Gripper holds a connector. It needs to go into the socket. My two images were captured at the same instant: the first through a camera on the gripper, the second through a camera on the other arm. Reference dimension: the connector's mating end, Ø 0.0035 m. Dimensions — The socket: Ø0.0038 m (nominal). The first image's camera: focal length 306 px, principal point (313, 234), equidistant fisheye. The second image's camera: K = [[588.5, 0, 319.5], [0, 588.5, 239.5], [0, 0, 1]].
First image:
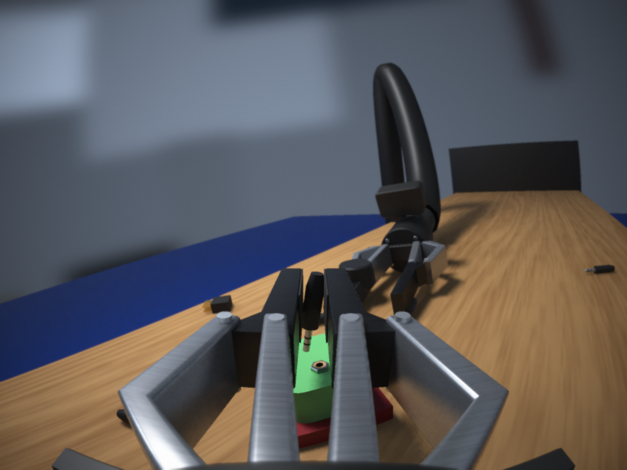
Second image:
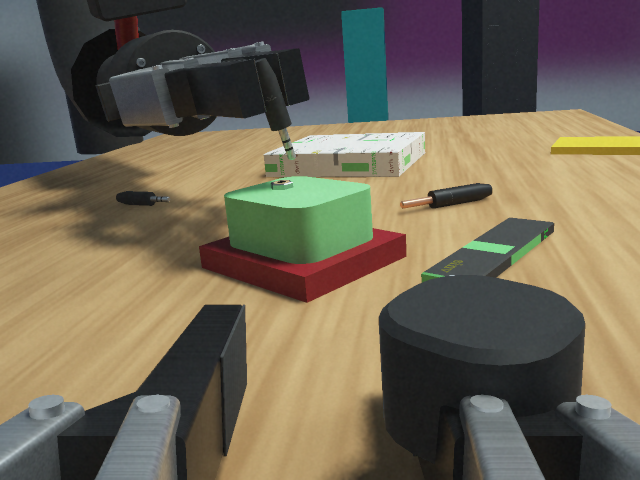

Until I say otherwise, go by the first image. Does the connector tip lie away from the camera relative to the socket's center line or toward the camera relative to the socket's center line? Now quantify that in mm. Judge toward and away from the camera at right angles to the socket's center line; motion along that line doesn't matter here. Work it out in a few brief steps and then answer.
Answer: The first image: leading end at (305, 350), socket at (319, 364)
The second image: leading end at (292, 158), socket at (281, 182)
Let g be the gap along the axis, d the offset away from the first image's camera, and s the offset to the right in the first image
s ≈ -5.5 mm
In the first image it looks 7.9 mm out along the axis: 0.82 g + 0.57 d + 0.01 s = 7.9
In the second image it looks 9.0 mm out along the axis: 0.98 g - 0.17 d - 0.1 s = 9.0
Solving: g = 8.8 mm, d = 1.2 mm
Final answer: away, 1.2 mm
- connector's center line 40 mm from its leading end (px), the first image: (316, 275)
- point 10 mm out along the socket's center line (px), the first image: (316, 348)
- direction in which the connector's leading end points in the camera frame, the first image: [-0.13, 0.98, 0.17]
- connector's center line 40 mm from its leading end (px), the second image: (259, 62)
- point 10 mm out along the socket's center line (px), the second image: (279, 157)
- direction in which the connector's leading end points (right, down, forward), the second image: [0.30, 0.86, 0.42]
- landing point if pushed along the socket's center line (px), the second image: (294, 180)
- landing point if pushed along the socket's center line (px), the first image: (308, 365)
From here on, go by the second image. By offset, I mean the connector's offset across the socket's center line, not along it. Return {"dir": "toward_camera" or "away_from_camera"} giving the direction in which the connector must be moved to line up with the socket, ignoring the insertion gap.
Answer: {"dir": "toward_camera"}
